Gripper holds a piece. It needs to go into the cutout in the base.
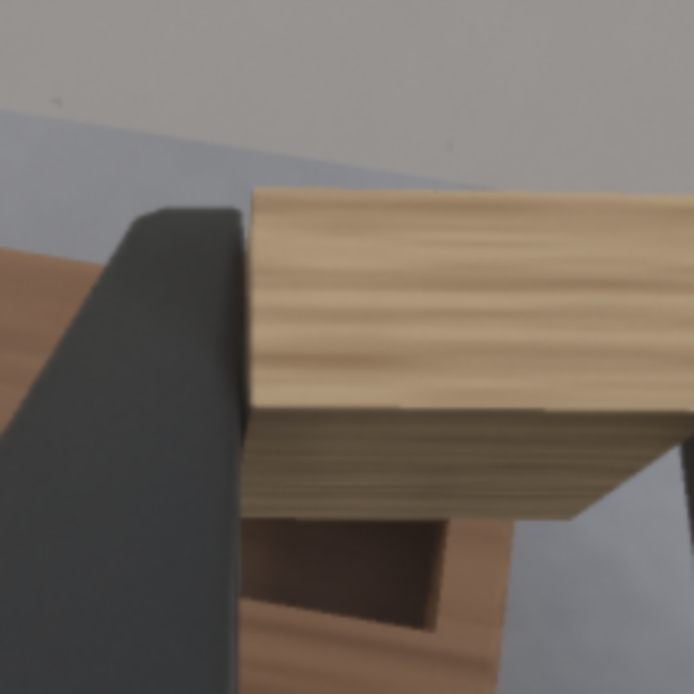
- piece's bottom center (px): (398, 436)
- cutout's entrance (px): (298, 528)
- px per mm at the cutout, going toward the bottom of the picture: 13.4
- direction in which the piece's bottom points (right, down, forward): [-0.05, 0.43, 0.90]
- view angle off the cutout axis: 8°
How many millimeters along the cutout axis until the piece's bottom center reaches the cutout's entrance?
Hard to tell from nearly end-on: about 16 to 31 mm. A side view would help.
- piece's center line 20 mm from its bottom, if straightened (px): (420, 364)
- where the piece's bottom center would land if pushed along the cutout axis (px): (377, 504)
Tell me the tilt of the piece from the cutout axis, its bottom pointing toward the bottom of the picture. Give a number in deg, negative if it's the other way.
-1
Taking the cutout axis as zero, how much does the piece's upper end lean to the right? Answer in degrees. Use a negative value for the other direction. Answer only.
+3
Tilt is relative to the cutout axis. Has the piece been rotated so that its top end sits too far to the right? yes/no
yes
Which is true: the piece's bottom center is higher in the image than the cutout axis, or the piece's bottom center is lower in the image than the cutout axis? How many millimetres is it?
1.8 mm higher
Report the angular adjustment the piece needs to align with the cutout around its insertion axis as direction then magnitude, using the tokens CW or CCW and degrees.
CW 10
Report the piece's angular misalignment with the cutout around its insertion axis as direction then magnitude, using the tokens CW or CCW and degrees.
CCW 10
